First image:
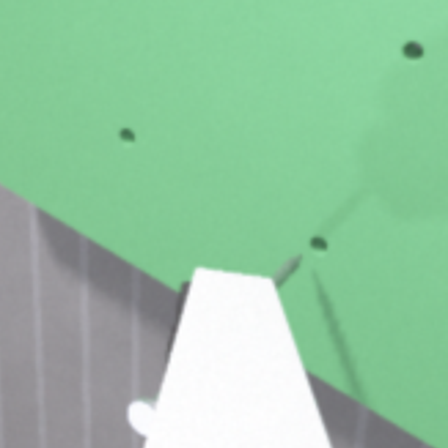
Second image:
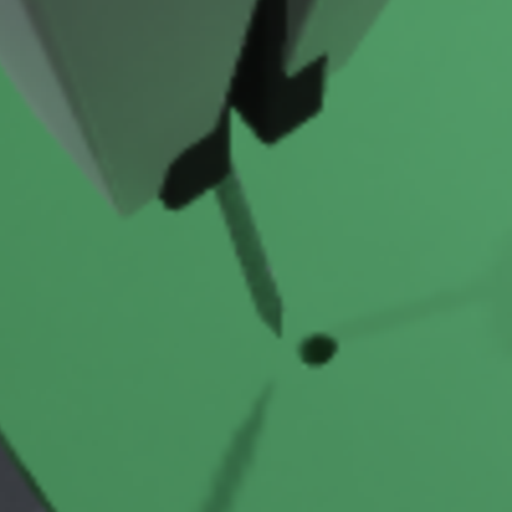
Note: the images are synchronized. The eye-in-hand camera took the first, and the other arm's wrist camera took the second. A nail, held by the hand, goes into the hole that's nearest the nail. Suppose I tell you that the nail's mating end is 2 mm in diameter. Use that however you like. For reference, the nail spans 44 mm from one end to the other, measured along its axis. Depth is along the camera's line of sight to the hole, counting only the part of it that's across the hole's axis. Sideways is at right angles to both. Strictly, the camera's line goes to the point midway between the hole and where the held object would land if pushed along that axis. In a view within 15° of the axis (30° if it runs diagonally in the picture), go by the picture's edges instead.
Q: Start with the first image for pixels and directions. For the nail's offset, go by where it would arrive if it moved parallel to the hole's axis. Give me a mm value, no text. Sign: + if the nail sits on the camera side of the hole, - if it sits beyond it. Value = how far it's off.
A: -2.1

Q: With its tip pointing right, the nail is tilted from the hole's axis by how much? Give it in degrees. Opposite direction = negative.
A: +5

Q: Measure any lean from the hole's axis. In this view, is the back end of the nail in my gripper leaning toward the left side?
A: Yes

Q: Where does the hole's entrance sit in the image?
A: (318,245)

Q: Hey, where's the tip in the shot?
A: (301,254)

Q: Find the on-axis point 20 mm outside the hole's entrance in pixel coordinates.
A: (270,314)

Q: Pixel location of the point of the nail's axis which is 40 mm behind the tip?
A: (161,401)

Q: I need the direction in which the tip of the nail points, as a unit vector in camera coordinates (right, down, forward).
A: [0.49, -0.28, 0.82]

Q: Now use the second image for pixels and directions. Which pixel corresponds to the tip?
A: (279,336)

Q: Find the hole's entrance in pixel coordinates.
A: (316,350)

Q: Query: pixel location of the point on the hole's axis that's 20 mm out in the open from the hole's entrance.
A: (263,165)

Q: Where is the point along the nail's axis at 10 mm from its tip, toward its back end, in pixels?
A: (246,240)

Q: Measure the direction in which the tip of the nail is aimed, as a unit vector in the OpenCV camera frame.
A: [0.11, 0.64, 0.76]

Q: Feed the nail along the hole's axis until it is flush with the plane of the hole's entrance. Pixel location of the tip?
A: (283,349)

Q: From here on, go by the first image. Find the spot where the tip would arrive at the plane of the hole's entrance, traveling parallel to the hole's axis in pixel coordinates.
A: (305,250)

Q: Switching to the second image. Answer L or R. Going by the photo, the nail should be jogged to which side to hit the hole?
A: R

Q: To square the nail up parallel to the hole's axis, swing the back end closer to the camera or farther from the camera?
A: Closer
